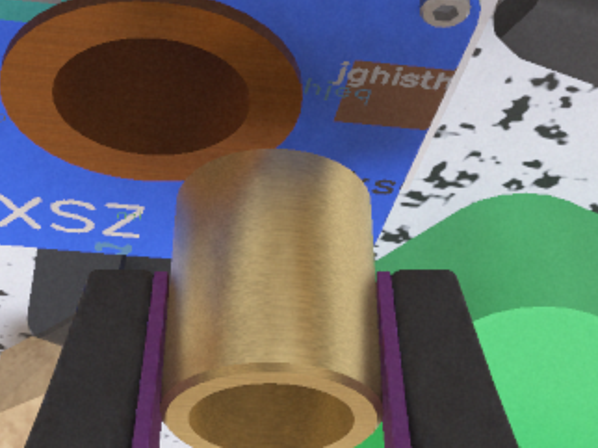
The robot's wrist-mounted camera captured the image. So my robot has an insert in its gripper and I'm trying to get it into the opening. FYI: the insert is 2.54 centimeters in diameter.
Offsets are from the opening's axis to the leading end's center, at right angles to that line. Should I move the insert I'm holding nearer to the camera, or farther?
I should move it nearer.
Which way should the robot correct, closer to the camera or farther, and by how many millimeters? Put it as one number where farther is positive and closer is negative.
-8.8 mm
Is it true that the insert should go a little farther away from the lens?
No
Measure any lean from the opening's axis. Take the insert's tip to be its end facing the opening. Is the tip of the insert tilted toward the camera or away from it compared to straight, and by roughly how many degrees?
Away from the camera, 3°
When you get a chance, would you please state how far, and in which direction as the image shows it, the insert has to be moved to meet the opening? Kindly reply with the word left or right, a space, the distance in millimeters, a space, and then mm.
left 16.4 mm
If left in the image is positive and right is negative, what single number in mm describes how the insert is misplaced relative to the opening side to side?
-16.4 mm
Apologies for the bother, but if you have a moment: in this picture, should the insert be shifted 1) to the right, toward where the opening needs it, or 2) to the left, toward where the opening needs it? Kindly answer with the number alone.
2
